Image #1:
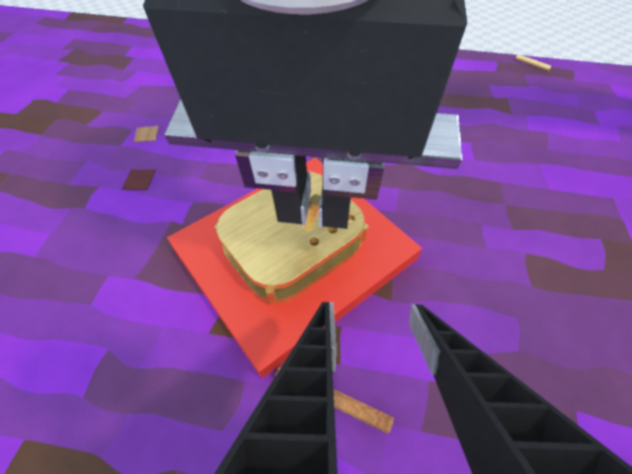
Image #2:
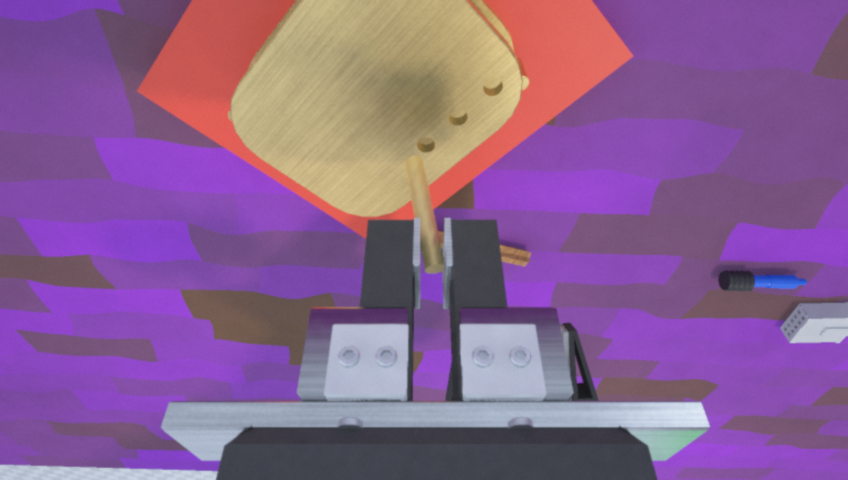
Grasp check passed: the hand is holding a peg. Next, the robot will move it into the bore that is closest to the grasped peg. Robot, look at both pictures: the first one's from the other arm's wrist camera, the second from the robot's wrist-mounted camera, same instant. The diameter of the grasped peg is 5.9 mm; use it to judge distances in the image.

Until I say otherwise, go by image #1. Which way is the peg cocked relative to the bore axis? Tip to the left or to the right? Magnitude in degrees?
7° left
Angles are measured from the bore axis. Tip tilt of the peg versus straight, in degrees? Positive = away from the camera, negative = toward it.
+18°
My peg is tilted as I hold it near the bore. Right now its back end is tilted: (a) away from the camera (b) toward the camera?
b
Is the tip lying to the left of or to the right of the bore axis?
Left
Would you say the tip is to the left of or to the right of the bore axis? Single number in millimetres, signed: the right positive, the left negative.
-3.7
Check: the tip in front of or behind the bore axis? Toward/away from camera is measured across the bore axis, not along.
Behind
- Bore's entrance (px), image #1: (314, 241)
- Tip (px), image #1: (307, 226)
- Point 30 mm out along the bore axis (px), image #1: (314, 209)
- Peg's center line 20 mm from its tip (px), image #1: (311, 213)
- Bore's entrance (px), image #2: (426, 145)
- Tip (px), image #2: (413, 161)
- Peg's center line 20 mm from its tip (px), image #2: (424, 213)
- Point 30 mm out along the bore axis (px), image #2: (426, 202)
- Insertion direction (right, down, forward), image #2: [0.00, -0.69, 0.72]
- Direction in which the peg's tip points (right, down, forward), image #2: [-0.17, -0.86, 0.49]
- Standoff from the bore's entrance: 12.1 mm
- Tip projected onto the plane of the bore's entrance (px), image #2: (414, 140)
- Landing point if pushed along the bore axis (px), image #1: (308, 238)
